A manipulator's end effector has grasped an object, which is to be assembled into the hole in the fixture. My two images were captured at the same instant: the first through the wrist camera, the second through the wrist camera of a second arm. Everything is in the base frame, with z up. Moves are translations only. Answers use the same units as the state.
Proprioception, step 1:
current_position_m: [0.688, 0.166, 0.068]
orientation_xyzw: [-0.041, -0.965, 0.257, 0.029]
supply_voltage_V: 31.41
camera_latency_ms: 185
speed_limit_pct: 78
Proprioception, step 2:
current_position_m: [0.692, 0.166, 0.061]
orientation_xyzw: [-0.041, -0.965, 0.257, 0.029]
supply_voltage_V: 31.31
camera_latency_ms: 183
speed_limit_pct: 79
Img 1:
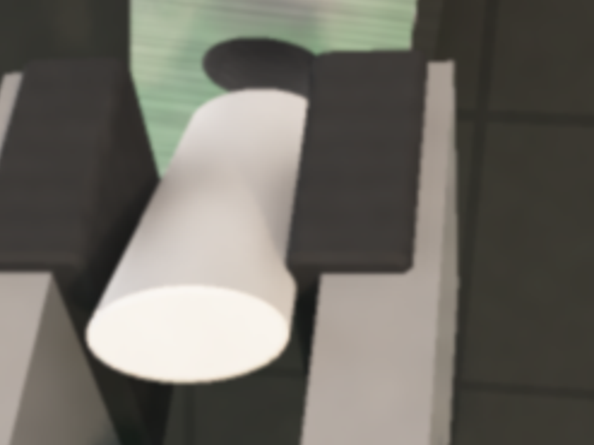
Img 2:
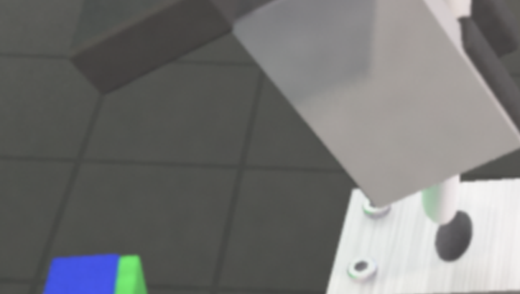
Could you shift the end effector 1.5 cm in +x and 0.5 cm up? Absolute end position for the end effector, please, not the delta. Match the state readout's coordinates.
[0.707, 0.166, 0.066]
